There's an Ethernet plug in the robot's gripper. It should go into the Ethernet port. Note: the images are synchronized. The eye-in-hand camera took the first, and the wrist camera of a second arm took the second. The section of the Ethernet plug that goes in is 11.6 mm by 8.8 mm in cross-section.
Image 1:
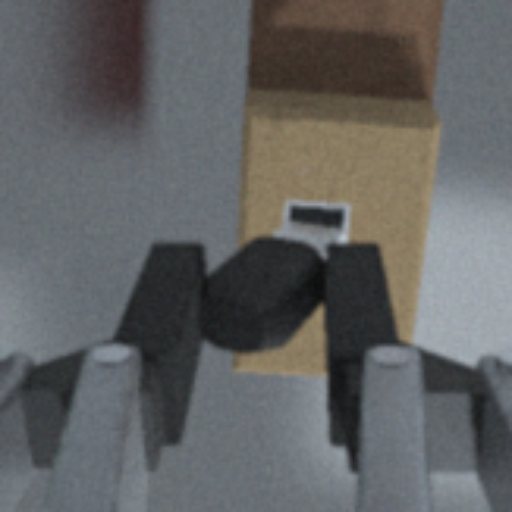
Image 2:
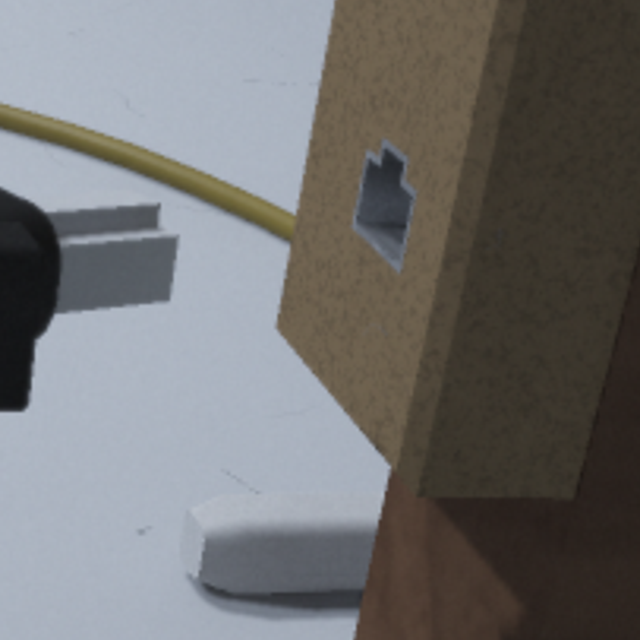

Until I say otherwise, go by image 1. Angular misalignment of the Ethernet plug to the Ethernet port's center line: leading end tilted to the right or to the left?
Right
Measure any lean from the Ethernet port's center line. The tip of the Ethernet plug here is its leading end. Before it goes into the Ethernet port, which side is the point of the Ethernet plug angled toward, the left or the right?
It's angled toward the right.
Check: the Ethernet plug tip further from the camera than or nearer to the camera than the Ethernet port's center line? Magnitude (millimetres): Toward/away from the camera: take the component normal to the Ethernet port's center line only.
5.0 mm nearer
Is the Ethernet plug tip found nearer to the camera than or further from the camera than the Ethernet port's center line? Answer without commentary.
Nearer
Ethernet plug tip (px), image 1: (317, 242)
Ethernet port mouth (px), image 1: (316, 221)
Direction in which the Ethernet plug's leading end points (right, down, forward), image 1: [0.37, -0.41, 0.84]
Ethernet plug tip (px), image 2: (140, 251)
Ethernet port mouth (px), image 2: (383, 209)
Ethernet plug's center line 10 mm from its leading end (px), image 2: (57, 258)
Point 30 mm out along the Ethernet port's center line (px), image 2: (95, 198)
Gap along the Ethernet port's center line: 24.9 mm
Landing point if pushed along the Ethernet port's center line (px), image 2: (376, 259)
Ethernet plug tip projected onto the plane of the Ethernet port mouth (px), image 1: (315, 199)
